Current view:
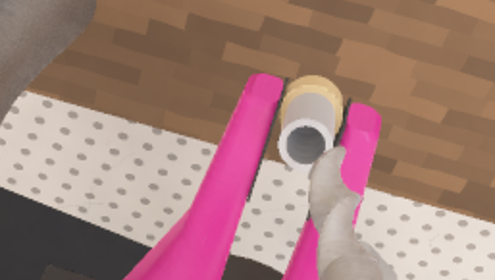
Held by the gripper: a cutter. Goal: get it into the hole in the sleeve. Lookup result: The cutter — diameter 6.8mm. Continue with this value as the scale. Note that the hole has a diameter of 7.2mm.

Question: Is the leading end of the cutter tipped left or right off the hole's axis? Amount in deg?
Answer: Left, 6°
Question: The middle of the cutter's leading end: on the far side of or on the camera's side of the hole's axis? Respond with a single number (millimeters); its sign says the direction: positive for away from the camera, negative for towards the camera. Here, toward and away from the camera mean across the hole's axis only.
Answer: -9
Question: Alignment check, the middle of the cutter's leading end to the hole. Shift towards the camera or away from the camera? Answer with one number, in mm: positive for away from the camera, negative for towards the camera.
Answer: 9
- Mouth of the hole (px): (305, 145)
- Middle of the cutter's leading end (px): (327, 163)
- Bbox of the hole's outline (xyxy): [285, 125, 325, 164]
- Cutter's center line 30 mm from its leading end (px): (347, 261)
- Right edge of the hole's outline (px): (325, 148)
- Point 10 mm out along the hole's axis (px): (302, 165)
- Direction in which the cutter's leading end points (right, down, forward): [-0.09, -0.13, 0.99]
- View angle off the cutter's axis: 21°
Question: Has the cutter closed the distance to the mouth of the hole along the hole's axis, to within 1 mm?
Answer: No
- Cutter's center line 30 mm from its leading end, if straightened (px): (318, 261)
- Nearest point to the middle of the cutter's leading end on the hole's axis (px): (293, 217)
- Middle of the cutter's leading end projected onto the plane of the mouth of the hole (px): (333, 101)
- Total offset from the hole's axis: 10 mm
